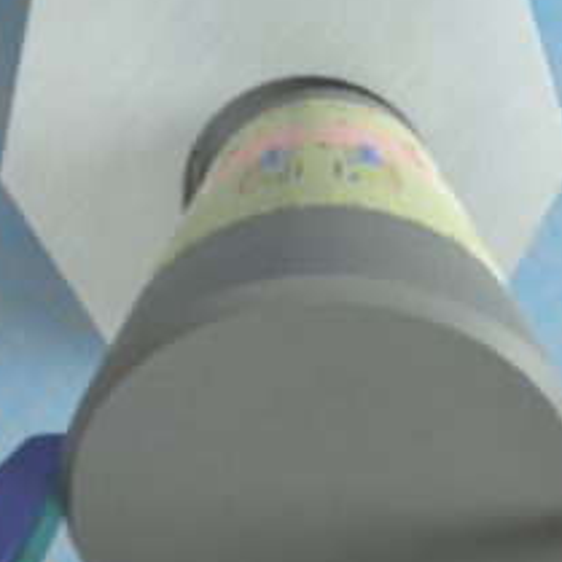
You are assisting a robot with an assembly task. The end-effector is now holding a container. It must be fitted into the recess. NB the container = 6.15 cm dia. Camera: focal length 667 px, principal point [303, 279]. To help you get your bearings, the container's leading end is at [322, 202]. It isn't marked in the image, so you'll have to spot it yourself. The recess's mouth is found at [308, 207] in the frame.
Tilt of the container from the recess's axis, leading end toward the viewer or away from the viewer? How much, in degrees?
0 degrees
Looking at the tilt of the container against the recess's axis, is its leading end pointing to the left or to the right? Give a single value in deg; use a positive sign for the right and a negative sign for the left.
0
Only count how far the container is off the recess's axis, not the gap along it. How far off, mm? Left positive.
-3.9 mm
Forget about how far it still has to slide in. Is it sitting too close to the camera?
Yes
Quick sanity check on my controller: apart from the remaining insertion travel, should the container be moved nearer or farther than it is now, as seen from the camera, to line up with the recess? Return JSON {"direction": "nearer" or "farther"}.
{"direction": "farther"}
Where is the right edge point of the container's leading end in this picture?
[427, 205]
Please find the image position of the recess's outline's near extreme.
[312, 75]
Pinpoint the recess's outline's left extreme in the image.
[181, 203]
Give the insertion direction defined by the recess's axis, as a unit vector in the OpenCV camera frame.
[0.03, -0.42, 0.91]
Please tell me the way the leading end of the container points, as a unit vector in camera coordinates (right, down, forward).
[0.02, -0.42, 0.91]
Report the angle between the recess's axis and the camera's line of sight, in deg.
19 degrees
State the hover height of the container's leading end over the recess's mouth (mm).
0.2 mm
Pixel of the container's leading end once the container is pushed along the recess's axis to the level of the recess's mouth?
[322, 202]
